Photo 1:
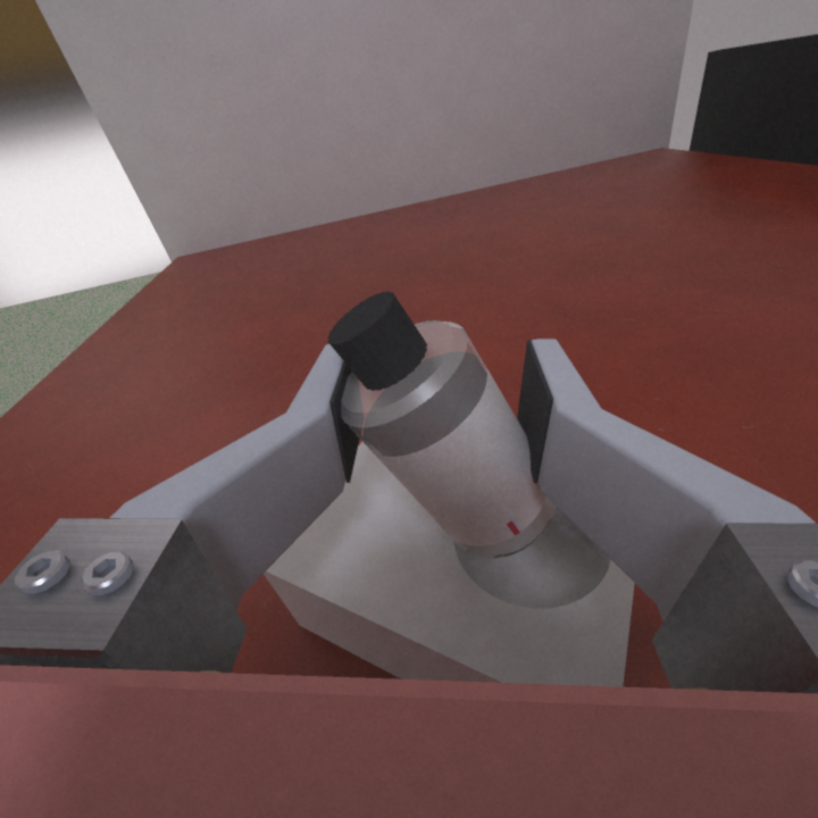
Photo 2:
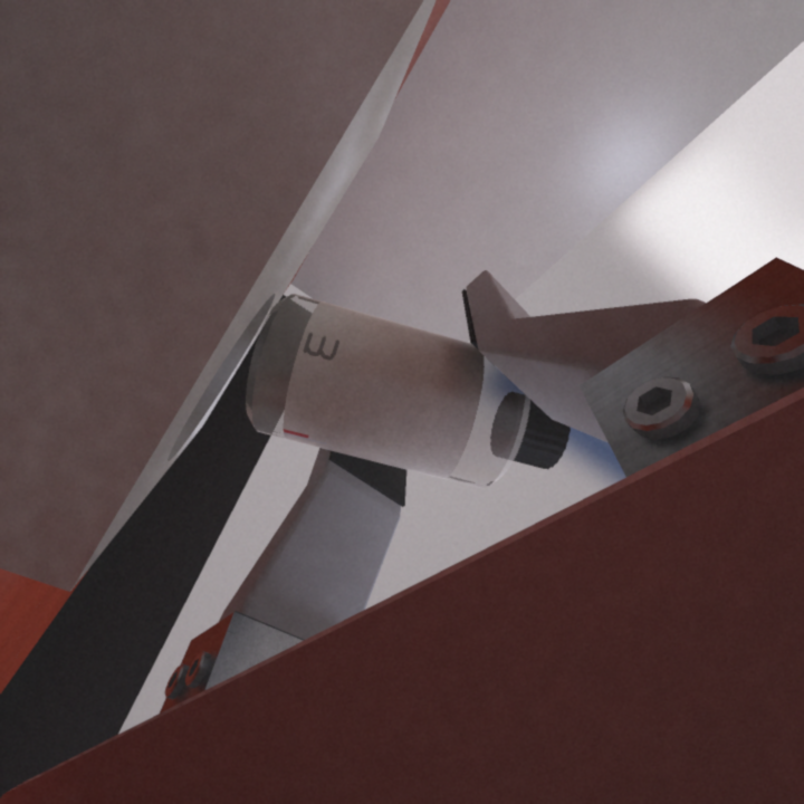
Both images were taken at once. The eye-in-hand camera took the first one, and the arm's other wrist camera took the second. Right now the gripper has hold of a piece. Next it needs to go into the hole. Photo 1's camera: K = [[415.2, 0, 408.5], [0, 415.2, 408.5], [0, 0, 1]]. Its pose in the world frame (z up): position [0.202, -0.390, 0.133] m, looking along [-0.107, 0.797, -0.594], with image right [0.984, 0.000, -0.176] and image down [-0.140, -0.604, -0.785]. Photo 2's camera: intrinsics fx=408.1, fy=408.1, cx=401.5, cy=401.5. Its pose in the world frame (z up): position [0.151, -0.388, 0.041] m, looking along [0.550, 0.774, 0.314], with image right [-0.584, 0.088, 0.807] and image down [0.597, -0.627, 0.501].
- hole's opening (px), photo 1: (528, 534)
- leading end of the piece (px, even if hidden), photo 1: (502, 508)
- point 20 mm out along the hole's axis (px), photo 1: (528, 483)
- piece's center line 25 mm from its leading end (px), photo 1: (460, 451)
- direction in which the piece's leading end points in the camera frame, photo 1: [0.52, 0.67, 0.52]
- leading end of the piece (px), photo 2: (270, 361)
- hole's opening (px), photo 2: (224, 375)
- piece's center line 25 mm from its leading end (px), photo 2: (381, 390)
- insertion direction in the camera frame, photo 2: [-0.81, -0.50, -0.31]
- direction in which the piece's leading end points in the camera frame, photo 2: [-0.96, -0.26, -0.08]
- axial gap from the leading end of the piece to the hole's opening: 6 mm
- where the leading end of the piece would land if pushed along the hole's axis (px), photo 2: (243, 345)
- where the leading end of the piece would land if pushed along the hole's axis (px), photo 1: (503, 523)

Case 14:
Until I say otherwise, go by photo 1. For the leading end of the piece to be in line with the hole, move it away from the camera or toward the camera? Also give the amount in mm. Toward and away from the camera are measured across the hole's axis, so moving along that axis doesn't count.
toward, 3 mm

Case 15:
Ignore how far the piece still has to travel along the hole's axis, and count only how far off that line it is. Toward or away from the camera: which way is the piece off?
Away from the camera

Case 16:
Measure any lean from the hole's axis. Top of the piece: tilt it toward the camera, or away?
Away

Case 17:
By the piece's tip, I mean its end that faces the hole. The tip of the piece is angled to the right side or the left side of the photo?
It is angled to the right side.

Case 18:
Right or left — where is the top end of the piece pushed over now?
It is pushed over to the left.

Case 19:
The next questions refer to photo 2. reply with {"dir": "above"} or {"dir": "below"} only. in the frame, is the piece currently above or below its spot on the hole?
{"dir": "above"}

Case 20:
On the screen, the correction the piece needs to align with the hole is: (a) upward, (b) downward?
(b) downward
